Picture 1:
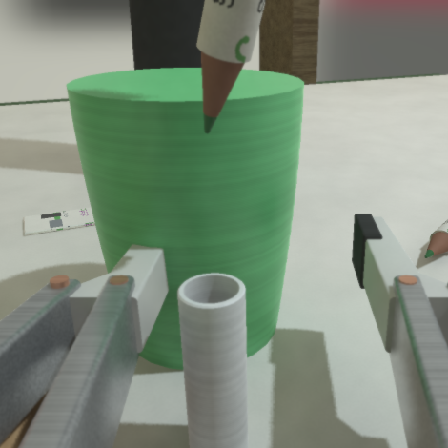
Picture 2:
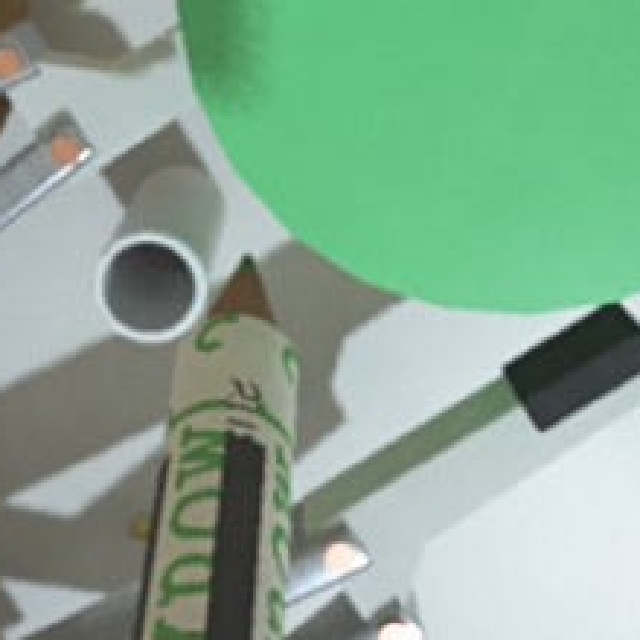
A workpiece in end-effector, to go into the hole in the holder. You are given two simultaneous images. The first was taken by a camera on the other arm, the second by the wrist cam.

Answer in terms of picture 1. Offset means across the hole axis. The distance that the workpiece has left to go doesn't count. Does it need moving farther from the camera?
No.
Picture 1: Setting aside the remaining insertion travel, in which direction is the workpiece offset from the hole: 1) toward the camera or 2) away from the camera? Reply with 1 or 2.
2
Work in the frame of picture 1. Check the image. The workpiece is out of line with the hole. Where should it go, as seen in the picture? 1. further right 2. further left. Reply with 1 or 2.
2
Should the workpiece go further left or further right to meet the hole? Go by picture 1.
left
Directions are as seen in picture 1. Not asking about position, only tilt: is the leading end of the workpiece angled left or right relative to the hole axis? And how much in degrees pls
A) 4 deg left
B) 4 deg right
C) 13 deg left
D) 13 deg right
C
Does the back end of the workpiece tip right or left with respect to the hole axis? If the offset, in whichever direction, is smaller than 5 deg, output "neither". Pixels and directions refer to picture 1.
Right
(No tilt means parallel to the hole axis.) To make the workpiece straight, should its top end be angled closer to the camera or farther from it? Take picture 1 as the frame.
It should be angled farther from the camera.
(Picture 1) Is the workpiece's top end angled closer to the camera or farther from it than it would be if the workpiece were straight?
It's angled closer to the camera.
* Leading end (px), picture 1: (206, 132)
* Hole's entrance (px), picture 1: (211, 288)
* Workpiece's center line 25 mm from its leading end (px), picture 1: (227, 37)
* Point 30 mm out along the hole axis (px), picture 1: (206, 173)
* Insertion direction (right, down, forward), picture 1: [-0.01, 0.92, 0.40]
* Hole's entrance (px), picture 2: (148, 287)
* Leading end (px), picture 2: (247, 257)
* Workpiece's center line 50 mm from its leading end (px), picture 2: (217, 547)
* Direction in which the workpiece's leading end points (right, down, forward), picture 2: [0.11, -0.51, 0.85]
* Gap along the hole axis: 34.6 mm
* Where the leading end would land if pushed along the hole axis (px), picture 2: (258, 199)
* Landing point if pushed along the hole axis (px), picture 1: (212, 251)
